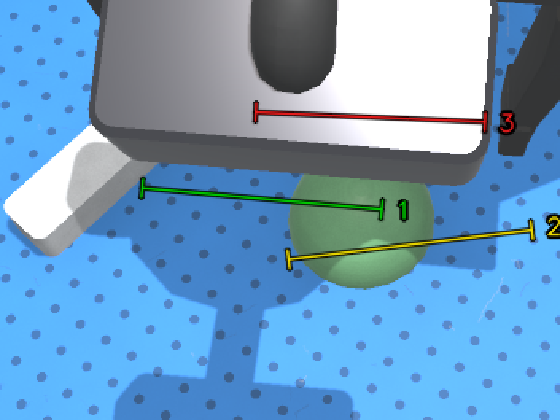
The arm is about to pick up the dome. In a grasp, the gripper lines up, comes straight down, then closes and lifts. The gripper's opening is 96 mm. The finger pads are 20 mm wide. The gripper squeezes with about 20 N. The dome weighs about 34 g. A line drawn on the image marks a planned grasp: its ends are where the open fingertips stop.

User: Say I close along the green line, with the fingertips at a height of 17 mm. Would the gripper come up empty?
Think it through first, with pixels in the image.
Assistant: Open fingertips: (142, 188) and (381, 209)
Way in: a finger hits the dome at (384, 190).
Answer: Yes.
